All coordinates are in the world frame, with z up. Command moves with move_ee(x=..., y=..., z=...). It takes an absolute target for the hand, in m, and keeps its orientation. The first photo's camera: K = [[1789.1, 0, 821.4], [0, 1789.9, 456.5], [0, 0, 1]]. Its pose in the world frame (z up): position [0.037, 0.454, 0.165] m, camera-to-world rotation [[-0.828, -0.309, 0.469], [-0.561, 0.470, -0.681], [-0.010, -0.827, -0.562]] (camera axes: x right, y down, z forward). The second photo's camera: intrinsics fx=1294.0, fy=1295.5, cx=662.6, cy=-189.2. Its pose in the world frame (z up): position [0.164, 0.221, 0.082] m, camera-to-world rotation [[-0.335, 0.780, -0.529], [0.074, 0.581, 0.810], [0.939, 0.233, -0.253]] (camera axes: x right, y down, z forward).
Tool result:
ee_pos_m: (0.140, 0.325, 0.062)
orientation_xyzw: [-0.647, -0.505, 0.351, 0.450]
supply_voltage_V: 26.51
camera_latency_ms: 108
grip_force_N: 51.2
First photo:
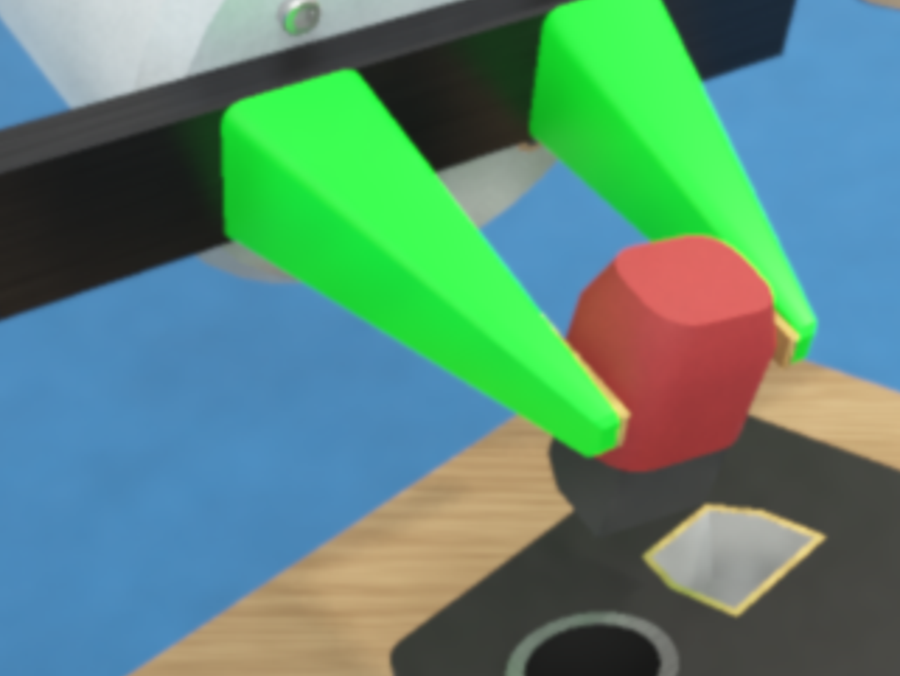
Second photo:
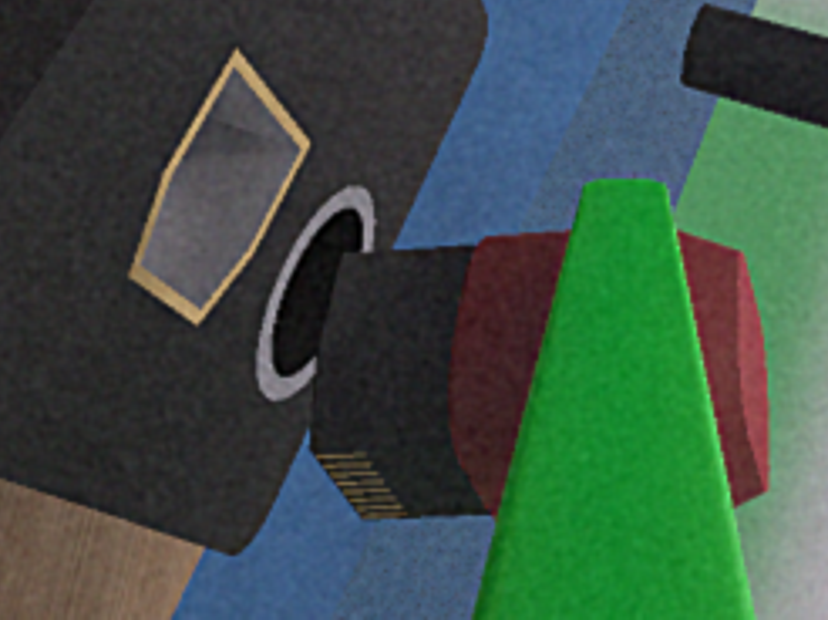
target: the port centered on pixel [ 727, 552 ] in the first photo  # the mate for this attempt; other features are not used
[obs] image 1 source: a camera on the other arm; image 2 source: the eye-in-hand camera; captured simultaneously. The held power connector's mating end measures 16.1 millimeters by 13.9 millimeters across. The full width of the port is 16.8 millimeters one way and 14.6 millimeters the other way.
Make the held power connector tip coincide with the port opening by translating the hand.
move_ee(x=0.132, y=0.315, z=0.049)
